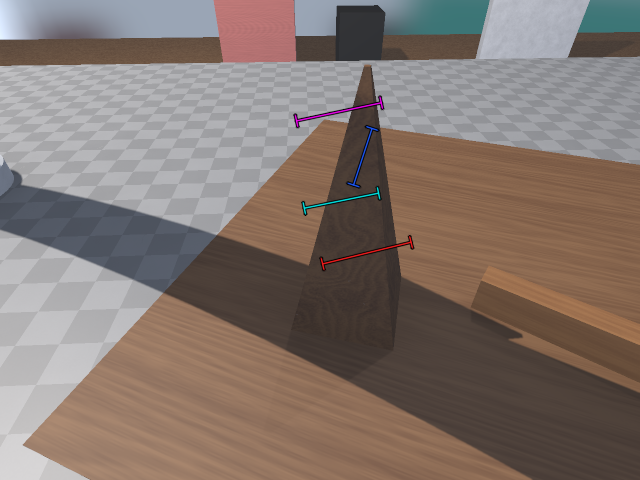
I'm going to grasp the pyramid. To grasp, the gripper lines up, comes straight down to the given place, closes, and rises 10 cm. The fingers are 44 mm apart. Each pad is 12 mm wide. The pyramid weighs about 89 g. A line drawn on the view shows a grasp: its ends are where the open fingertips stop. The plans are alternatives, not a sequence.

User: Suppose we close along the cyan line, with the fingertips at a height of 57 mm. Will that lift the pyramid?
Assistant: No

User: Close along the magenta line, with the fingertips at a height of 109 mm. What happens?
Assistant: The fingers miss it, and close on air.
